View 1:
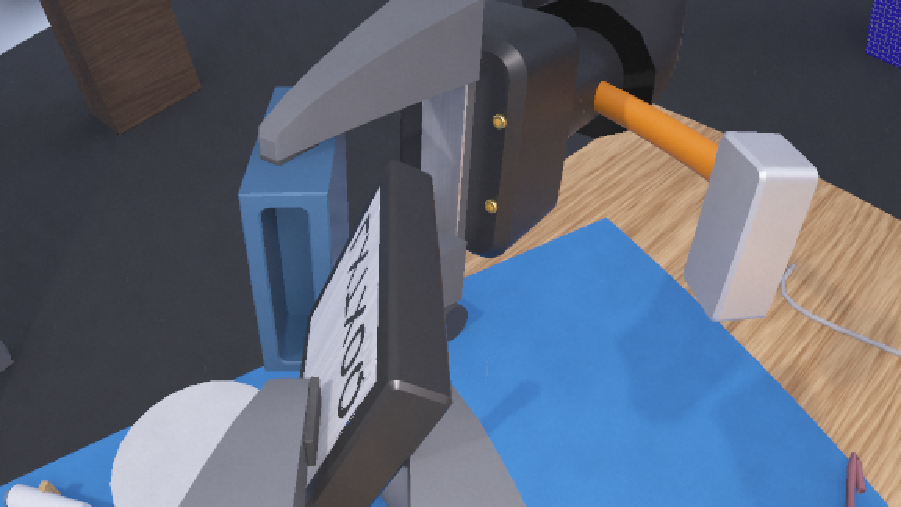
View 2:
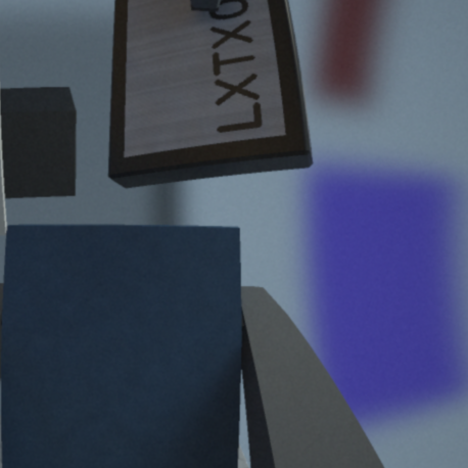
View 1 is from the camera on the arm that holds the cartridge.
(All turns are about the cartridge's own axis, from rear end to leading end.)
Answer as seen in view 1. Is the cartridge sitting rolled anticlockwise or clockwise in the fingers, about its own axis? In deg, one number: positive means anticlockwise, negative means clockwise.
-25

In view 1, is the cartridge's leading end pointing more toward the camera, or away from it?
Away

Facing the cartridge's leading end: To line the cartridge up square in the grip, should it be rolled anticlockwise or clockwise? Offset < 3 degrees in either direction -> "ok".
Clockwise
